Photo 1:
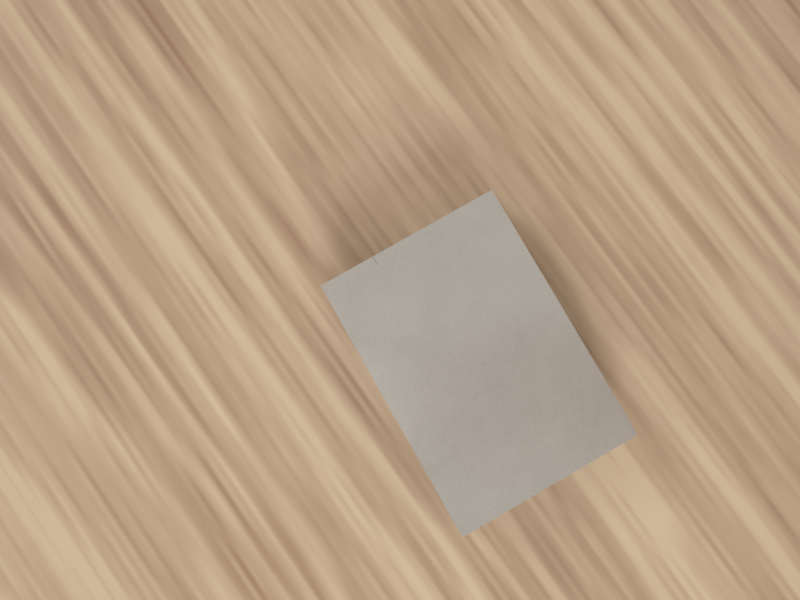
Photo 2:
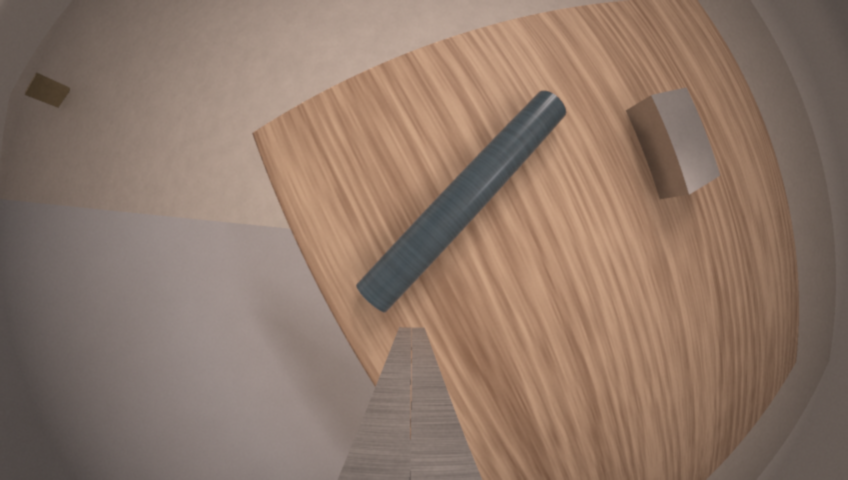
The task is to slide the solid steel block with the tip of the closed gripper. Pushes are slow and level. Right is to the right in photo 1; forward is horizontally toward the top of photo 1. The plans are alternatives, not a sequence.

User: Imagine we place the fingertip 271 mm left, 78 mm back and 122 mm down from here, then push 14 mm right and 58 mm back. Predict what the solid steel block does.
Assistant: It slides, and turns counterclockwise by about 5° (seen from above).

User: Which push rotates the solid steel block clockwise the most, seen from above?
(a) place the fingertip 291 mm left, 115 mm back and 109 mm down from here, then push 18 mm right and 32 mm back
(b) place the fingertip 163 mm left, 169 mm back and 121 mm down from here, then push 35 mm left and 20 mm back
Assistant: (b)

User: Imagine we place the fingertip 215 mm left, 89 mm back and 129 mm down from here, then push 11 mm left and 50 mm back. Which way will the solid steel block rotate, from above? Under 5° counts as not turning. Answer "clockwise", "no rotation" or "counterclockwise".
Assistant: counterclockwise

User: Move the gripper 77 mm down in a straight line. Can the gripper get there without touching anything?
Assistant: Yes

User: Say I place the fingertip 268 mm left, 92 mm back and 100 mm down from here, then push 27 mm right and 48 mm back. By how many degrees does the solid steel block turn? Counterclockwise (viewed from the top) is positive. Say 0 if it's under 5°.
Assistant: 0

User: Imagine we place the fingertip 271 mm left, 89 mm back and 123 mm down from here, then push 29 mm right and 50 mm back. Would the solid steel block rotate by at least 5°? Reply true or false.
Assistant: false

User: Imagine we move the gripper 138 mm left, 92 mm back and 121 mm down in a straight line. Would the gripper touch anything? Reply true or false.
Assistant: false

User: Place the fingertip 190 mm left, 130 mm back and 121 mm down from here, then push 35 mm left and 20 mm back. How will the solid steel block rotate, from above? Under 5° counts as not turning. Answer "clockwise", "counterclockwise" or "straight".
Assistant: counterclockwise

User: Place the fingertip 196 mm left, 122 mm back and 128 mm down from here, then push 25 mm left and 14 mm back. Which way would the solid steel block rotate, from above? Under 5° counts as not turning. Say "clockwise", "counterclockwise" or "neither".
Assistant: counterclockwise

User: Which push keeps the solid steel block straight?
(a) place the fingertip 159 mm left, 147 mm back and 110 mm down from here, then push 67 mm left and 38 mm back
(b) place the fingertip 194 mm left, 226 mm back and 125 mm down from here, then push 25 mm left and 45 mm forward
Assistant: (b)
